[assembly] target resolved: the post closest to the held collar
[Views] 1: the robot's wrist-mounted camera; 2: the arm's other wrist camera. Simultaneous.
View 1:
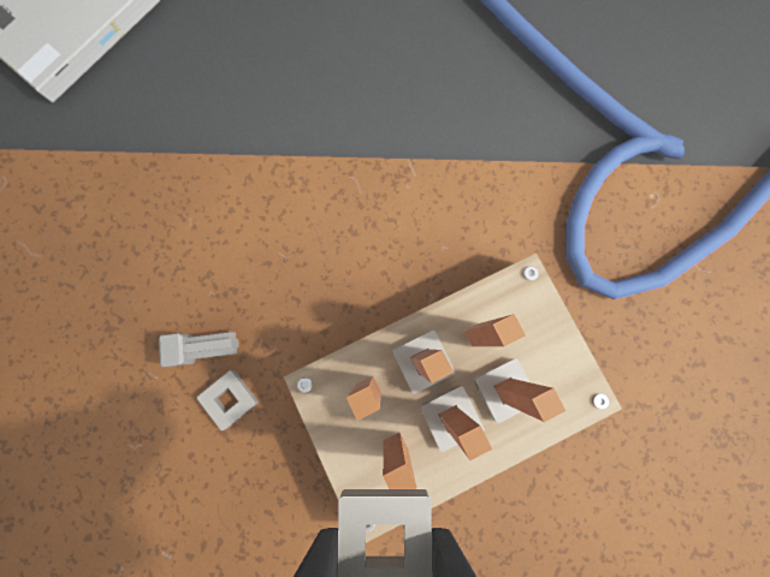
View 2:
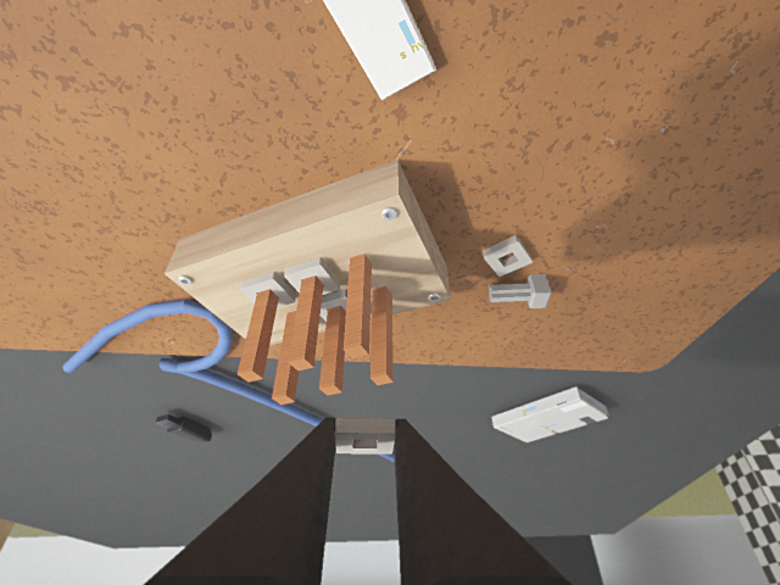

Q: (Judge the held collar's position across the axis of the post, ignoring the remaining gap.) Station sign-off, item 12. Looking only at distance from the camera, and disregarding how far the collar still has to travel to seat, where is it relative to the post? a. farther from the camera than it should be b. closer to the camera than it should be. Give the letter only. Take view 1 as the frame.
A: a
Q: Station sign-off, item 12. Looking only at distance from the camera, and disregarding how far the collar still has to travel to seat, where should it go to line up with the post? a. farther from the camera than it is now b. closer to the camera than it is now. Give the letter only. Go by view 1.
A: b
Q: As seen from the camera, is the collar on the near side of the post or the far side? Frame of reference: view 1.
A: far
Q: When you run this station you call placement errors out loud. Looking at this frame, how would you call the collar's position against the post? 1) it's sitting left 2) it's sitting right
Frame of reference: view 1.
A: 1
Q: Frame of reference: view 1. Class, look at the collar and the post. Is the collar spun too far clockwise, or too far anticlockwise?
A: clockwise
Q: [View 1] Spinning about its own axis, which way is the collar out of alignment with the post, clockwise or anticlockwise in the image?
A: It's out clockwise.
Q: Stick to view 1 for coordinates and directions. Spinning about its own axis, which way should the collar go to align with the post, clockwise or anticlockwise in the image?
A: It should go anticlockwise.
